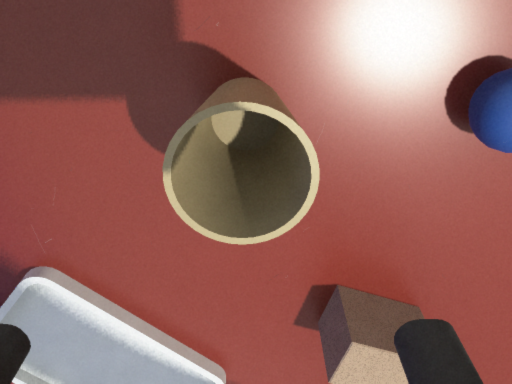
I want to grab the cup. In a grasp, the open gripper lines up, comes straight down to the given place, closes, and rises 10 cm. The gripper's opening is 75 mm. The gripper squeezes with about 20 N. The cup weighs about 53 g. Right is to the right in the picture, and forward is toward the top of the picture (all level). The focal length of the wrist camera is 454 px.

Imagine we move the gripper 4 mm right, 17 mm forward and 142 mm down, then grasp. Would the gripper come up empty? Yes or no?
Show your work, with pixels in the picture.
Open fingertips: (165, 89) and (324, 87)
Their height above the table: 53 mm
Way in: clear.
The fingers overlap it by 36 mm from their tips.
They meet a corner or a slope.
That's too steep for friction to hold.
Answer: Yes

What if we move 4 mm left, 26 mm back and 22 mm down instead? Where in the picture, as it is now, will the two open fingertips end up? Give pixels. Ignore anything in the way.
(74, 346) and (343, 344)
